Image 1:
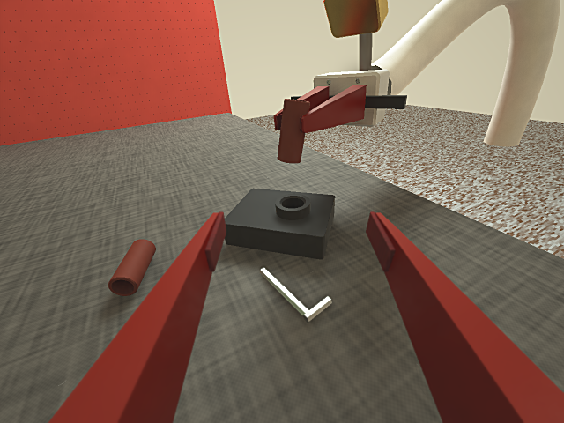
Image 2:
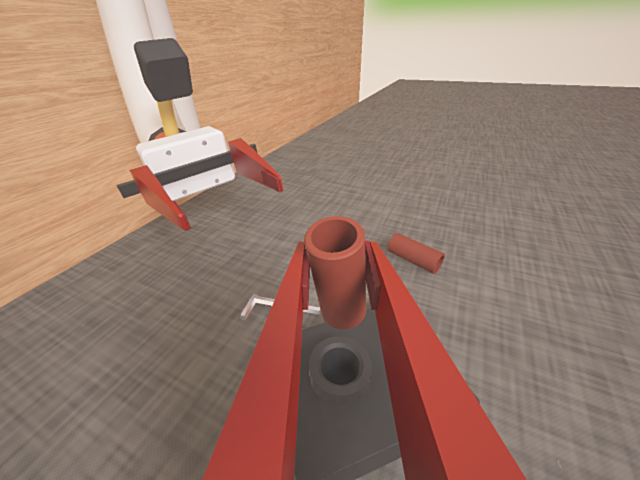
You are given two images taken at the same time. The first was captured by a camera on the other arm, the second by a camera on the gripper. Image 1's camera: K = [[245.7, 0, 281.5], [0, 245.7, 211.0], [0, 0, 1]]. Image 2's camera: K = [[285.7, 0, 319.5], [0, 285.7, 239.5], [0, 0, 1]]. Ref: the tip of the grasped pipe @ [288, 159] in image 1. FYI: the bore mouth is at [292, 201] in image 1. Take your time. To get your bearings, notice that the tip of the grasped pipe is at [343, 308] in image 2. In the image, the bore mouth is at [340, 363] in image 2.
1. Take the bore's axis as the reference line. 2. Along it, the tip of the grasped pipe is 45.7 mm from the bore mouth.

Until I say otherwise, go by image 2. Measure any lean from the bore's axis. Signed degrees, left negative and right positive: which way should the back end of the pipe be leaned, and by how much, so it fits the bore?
+5.0°
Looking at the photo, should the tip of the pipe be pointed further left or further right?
It should be pointed further left.
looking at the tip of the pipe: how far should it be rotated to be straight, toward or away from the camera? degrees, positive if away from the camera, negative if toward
-10.4°
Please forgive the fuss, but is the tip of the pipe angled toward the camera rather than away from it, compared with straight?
No
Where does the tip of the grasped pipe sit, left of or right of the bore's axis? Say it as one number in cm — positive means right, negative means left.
0.06
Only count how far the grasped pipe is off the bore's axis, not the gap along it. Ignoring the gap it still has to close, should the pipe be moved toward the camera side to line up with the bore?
Yes
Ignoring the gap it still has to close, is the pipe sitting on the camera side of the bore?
No
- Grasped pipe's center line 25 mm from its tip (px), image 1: [292, 132]
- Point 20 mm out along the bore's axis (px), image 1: [291, 184]
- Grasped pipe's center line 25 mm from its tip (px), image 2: [339, 278]
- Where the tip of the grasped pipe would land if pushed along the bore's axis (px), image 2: [341, 360]
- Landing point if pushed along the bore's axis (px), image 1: [291, 202]
